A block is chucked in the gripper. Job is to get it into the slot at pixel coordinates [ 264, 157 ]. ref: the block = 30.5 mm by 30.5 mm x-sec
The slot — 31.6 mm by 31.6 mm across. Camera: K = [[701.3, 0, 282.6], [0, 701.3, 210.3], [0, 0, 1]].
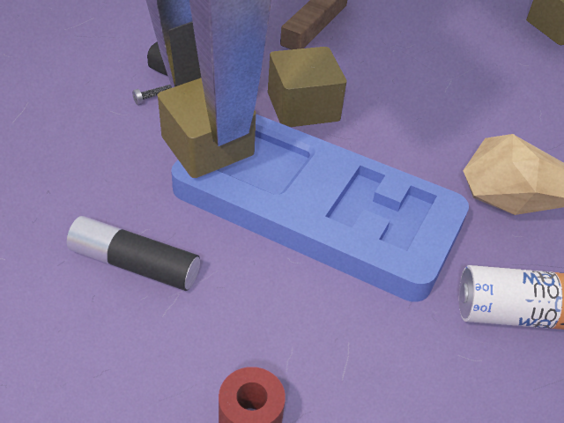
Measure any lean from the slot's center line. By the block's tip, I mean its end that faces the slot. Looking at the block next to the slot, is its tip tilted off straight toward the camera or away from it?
Its tip is tilted off away from the camera.

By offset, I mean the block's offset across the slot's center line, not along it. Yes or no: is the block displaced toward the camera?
No

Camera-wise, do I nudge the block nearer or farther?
nearer

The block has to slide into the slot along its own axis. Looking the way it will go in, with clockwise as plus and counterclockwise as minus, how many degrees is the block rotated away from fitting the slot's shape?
+30°

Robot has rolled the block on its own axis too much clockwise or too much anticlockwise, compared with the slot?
clockwise

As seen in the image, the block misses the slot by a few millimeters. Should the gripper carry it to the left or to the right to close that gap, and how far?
To the right, 24.4 mm

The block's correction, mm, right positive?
24.4 mm

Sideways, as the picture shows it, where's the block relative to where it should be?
Too far left
